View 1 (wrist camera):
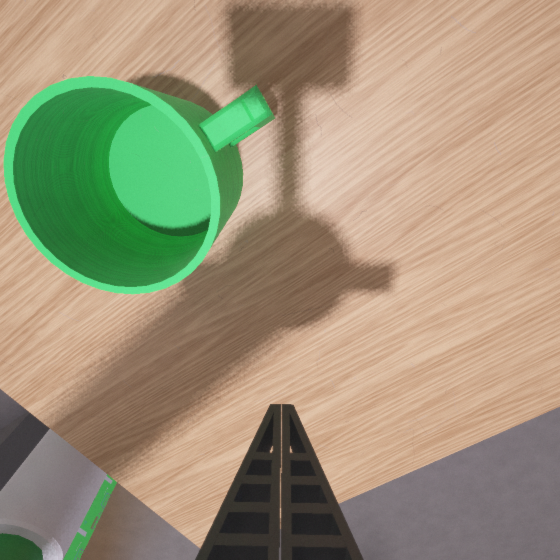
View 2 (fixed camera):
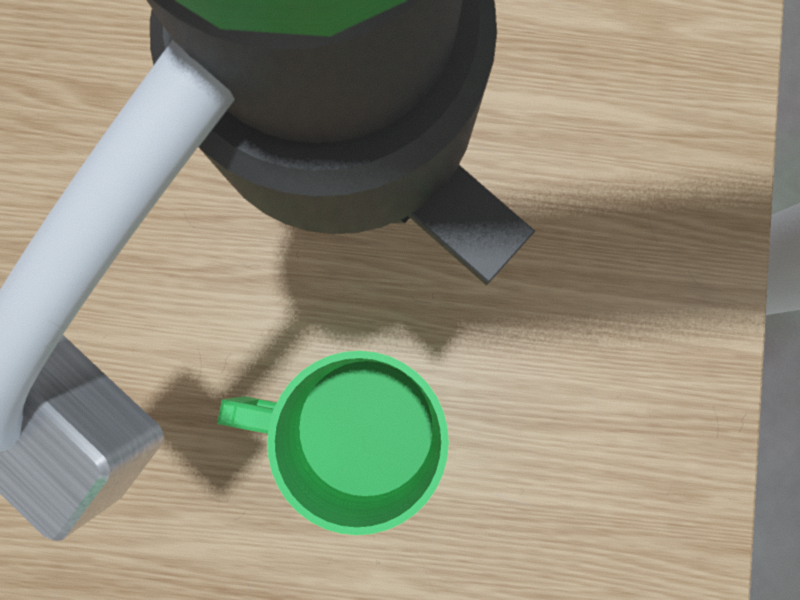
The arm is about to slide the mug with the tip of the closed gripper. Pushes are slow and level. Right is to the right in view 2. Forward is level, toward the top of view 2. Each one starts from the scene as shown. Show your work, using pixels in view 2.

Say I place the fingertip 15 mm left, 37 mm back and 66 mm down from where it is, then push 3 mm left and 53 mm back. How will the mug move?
Center of mass: [352, 430]
Path: [339, 303] to [333, 405]
Looking along the push, its line passes 10 mm right of the center of mass.
Pushing on the right turns it counterclockwise.
Answer: It slides, and turns counterclockwise by about 10° (seen from above).

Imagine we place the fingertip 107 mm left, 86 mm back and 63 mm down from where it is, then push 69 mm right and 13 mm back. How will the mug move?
Center of mass: [352, 430]
Path: [156, 399] to [292, 425]
Looking along the push, its line passes 1 mm right of the center of mass.
That leaves almost no lever to turn it.
Answer: It slides along with almost no turn.
